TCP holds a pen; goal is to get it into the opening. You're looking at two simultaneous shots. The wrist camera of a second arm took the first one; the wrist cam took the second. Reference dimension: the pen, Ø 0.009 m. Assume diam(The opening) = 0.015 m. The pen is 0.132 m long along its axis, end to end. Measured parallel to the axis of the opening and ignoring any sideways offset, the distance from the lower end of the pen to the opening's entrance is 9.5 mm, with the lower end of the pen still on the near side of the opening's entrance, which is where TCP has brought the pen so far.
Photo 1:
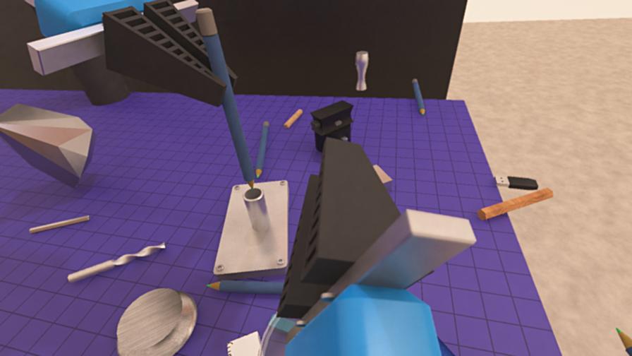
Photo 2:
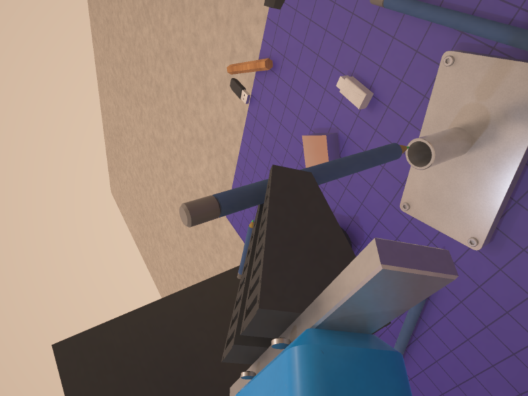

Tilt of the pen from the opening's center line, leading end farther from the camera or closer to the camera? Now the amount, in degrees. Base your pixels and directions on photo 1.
0°
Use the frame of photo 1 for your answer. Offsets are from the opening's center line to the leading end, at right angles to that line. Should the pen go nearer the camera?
No
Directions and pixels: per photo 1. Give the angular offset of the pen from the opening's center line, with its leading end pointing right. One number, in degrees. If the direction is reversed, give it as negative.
0
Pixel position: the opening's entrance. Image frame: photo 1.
(253, 193)
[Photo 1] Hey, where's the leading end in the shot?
(252, 189)
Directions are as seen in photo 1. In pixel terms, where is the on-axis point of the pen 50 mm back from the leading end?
(238, 137)
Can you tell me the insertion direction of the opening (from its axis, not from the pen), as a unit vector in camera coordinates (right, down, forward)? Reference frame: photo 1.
[0.07, 0.78, 0.62]
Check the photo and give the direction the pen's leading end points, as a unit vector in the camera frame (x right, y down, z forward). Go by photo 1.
[0.07, 0.78, 0.62]
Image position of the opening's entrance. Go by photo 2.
(419, 154)
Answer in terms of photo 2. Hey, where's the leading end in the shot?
(408, 147)
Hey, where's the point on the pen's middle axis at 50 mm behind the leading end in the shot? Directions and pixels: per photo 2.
(345, 166)
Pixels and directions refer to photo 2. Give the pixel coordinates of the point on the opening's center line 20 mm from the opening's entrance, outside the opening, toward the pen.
(397, 161)
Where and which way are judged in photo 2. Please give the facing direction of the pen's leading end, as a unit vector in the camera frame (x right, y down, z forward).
[0.81, -0.26, 0.52]
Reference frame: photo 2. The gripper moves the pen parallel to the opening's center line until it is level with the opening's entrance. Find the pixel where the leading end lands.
(418, 143)
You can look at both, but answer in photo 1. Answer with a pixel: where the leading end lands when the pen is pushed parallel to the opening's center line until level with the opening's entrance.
(254, 197)
